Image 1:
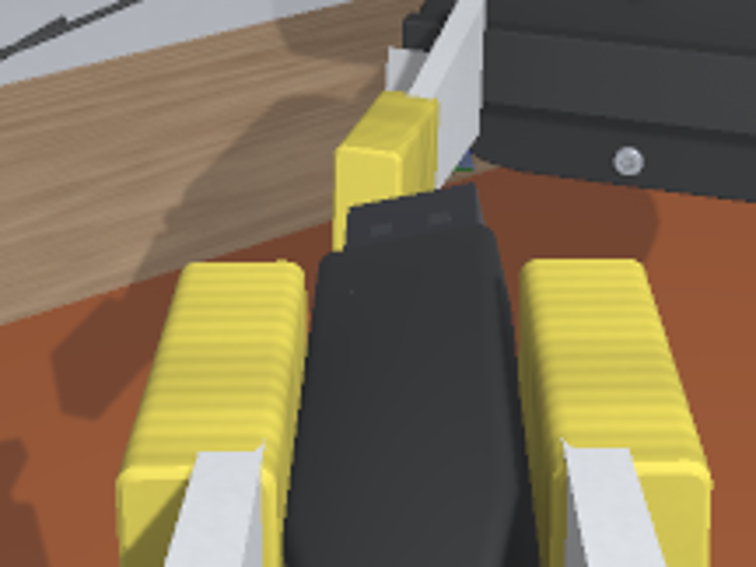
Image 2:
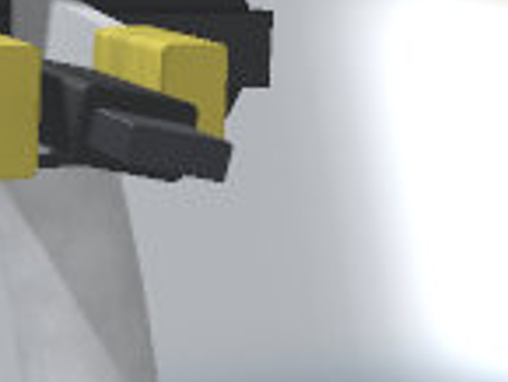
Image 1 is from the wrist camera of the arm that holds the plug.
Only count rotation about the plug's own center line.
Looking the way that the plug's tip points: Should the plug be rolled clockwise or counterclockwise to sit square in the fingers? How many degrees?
clockwise, 12°

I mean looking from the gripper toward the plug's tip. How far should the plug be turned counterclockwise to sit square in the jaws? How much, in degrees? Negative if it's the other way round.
-12
